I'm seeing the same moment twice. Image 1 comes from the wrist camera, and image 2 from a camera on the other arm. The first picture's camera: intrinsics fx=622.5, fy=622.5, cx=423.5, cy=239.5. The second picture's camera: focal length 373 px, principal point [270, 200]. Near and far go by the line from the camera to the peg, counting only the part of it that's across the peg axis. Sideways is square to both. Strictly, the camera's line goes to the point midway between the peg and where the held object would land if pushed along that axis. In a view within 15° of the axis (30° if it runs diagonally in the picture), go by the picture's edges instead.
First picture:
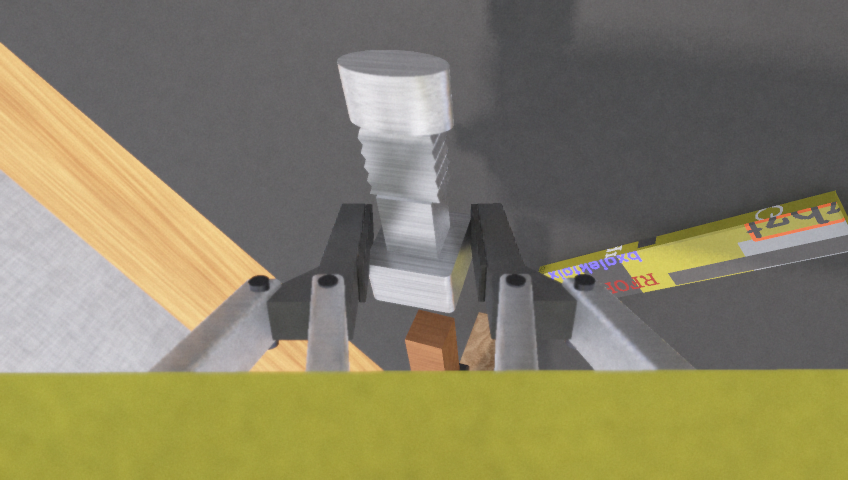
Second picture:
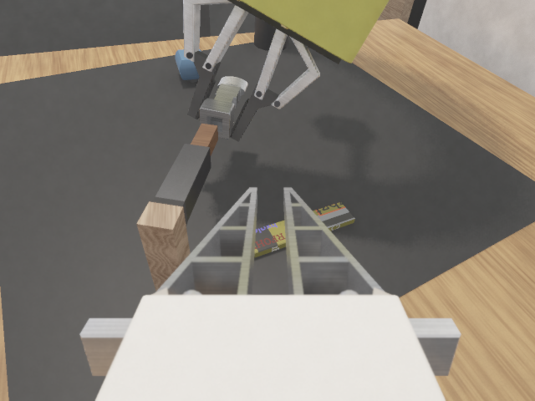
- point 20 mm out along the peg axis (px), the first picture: [423, 285]
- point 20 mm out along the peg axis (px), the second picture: [217, 116]
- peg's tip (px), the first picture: [429, 328]

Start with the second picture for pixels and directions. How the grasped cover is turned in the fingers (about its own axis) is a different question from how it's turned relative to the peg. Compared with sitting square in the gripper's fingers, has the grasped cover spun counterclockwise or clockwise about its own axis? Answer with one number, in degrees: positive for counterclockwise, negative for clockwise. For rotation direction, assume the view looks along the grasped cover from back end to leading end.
-17
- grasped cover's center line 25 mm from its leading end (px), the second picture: [222, 107]
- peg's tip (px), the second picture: [210, 131]

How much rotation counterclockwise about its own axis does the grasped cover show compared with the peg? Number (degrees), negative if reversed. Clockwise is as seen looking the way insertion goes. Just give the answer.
4

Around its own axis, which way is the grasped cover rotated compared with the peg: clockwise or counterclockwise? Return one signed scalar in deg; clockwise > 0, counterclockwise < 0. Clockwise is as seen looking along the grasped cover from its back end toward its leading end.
-4
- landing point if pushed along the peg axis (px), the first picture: [430, 313]
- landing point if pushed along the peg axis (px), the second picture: [208, 137]
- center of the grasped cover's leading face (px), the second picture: [214, 124]
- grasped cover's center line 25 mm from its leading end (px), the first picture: [414, 211]
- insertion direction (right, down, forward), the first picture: [0.10, 0.69, 0.71]
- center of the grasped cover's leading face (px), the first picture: [424, 274]
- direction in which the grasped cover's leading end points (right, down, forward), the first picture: [0.10, 0.69, 0.72]
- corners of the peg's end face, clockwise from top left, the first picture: [418, 309], [454, 317], [441, 348], [404, 339]

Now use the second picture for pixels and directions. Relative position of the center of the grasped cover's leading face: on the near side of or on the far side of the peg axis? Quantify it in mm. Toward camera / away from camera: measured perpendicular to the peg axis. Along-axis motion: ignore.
5.7 mm to the far side
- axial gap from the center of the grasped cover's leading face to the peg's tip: 17.8 mm

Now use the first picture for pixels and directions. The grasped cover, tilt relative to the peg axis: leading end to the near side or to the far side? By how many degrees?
1° to the far side
